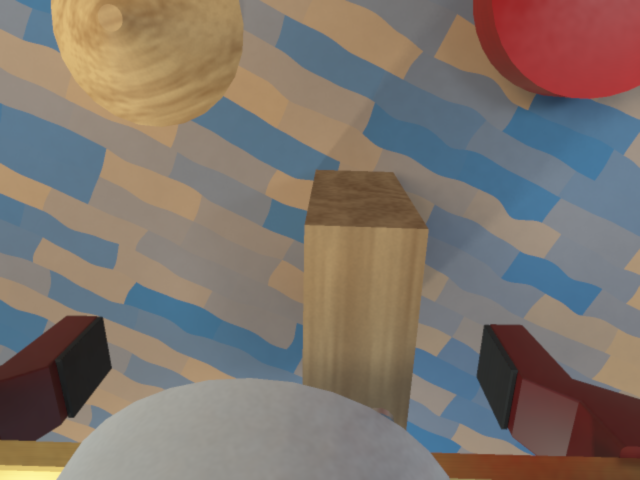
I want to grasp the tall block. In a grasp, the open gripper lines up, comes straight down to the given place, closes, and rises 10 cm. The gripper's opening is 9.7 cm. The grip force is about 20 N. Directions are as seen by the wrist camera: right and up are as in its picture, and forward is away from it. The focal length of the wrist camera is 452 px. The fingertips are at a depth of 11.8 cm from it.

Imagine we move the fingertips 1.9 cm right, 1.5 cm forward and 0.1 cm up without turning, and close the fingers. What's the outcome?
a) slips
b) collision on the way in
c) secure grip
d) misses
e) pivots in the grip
c

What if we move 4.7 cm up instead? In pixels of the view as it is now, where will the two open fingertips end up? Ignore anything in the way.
(108, 164) and (479, 169)

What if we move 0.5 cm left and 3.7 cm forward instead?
(143, 318) and (425, 324)

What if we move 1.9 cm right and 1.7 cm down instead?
(179, 405) and (552, 415)

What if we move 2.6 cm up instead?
(108, 242) and (479, 248)

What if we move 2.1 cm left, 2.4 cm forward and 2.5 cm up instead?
(78, 245) and (384, 250)

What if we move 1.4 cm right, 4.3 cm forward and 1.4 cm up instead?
(203, 276) and (476, 281)

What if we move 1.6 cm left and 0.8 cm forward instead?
(64, 335) and (409, 343)
